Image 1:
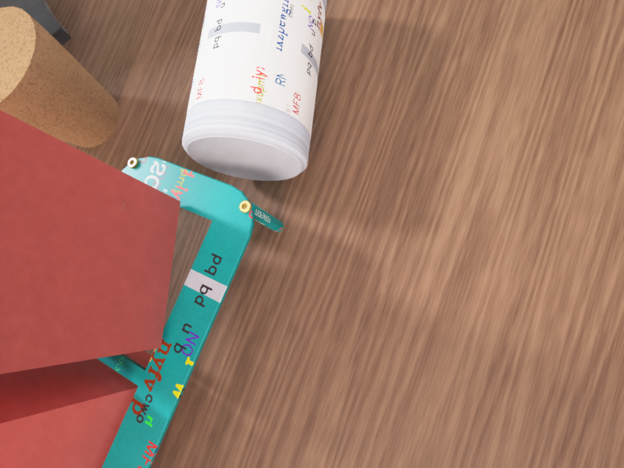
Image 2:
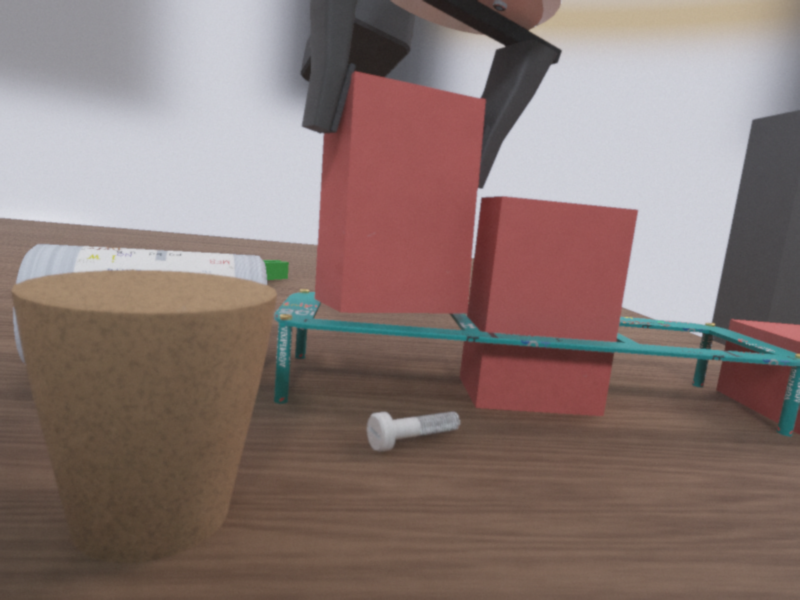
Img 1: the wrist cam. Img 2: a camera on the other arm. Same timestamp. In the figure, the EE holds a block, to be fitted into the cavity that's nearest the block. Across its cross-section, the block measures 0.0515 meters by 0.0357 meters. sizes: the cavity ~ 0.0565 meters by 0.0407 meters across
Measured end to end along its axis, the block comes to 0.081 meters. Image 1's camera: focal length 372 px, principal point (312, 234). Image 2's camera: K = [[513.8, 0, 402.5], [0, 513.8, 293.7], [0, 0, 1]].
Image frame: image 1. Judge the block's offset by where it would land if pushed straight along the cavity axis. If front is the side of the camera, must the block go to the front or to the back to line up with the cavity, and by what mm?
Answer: To the front, 2 mm.
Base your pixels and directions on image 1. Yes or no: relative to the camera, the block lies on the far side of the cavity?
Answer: Yes
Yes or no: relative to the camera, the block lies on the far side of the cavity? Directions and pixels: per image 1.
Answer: Yes
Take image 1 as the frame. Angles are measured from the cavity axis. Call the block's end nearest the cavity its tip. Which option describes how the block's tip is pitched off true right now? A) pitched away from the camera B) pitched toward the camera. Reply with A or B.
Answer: A
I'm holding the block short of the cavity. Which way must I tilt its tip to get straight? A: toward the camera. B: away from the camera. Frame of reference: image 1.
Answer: A
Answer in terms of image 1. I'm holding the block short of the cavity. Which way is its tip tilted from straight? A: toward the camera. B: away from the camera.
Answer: B
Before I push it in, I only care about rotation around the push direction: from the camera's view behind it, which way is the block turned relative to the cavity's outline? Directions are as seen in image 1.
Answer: Counterclockwise
